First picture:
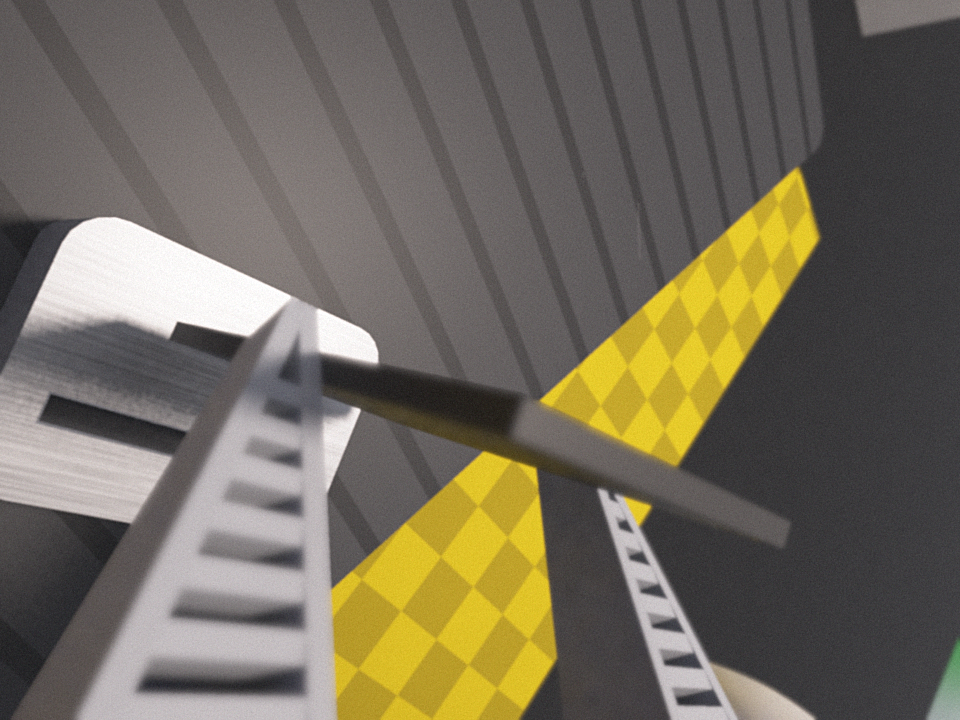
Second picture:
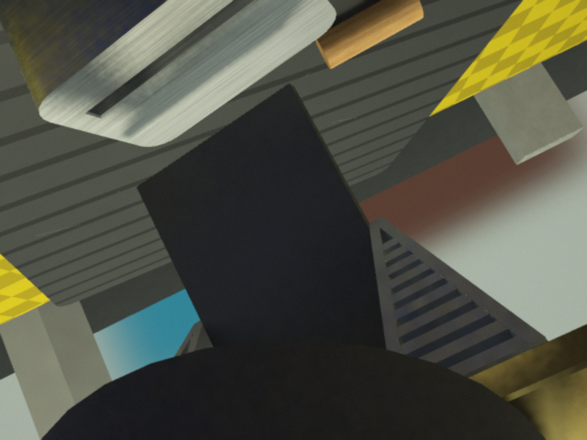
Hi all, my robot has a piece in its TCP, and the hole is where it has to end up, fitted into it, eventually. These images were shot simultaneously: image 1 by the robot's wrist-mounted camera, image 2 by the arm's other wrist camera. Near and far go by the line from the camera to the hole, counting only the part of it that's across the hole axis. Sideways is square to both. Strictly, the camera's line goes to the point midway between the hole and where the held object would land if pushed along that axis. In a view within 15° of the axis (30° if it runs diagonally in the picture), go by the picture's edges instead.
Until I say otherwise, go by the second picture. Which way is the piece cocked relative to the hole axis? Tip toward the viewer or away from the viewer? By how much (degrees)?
toward, 3°

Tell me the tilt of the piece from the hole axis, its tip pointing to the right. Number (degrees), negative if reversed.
-1

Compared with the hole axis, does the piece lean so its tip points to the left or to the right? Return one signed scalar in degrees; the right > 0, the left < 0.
-1

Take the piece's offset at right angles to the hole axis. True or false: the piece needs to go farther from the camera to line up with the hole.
False

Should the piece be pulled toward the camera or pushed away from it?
pulled
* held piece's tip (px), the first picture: (301, 378)
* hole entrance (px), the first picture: (192, 447)
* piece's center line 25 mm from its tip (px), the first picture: (377, 400)
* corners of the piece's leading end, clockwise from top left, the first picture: (176, 320), (404, 408), (399, 424), (168, 339)
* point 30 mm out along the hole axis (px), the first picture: (255, 499)
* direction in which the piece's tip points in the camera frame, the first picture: [-0.65, -0.11, 0.75]
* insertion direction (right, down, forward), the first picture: [-0.63, -0.15, 0.76]
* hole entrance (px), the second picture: (176, 53)
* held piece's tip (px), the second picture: (211, 138)
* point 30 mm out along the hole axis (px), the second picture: (236, 175)
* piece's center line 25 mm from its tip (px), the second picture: (258, 229)
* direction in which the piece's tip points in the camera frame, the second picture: [-0.46, -0.87, 0.17]
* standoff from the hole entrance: 1.2 cm
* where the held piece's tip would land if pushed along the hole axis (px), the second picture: (191, 96)
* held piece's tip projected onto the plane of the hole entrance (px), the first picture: (274, 367)
